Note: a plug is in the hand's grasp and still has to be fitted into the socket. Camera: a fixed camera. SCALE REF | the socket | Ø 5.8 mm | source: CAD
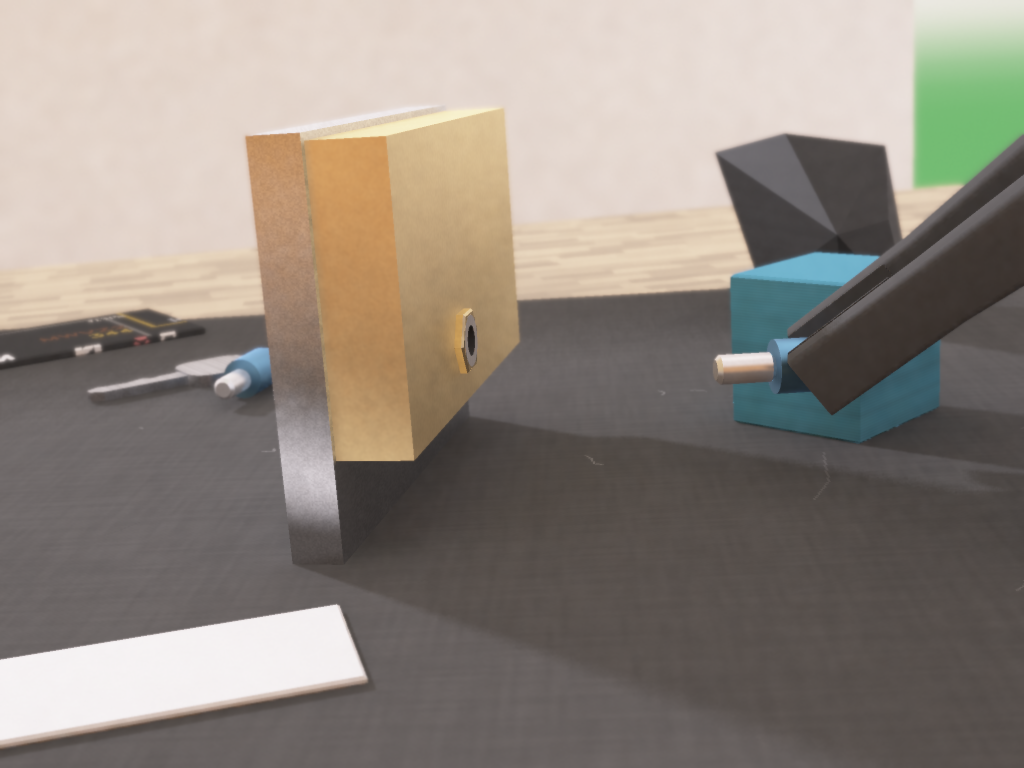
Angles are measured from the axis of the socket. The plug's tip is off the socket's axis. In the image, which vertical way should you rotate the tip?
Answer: Up
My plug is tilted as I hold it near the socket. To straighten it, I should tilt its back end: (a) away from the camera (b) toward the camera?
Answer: b
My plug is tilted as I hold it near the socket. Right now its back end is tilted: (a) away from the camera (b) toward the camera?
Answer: a
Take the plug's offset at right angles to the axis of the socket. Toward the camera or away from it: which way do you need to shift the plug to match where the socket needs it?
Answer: Toward
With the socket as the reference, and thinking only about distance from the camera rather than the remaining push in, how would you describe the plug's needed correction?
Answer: Closer to the camera
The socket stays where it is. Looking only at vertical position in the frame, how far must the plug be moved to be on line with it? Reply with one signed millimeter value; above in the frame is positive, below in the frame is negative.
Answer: +6.4 mm
